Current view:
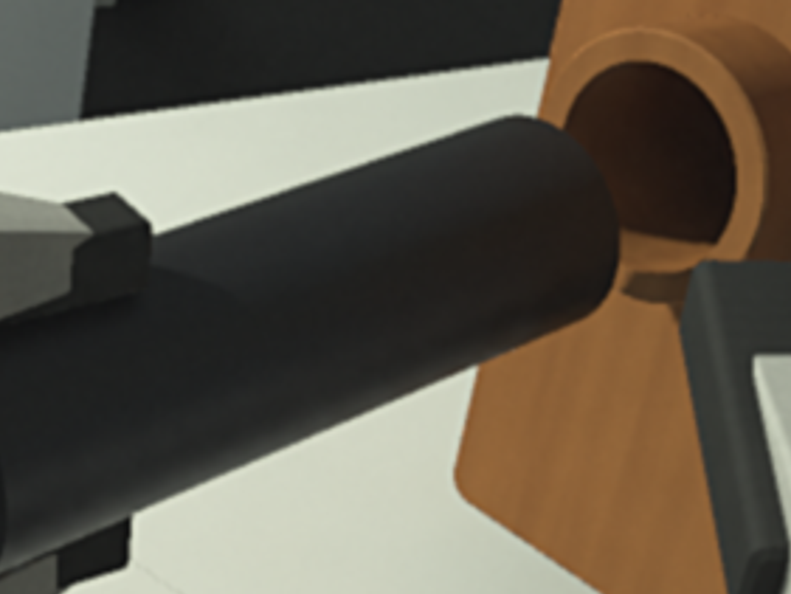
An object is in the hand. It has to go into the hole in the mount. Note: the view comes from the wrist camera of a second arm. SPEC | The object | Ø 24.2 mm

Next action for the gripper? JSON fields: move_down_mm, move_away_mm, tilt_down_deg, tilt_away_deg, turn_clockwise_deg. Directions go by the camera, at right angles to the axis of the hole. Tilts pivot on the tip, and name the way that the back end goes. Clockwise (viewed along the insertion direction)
{"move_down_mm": -2.5, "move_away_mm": -4.0, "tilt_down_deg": -4, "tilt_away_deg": -3, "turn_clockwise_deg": 0}

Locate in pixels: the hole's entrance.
(645, 167)

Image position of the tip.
(546, 216)

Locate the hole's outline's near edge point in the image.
(733, 144)

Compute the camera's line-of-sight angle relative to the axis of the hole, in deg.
39

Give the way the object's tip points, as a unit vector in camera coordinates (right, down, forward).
[0.79, -0.26, 0.56]

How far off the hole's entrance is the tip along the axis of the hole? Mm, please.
13.6 mm

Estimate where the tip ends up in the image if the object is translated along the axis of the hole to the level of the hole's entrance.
(623, 195)
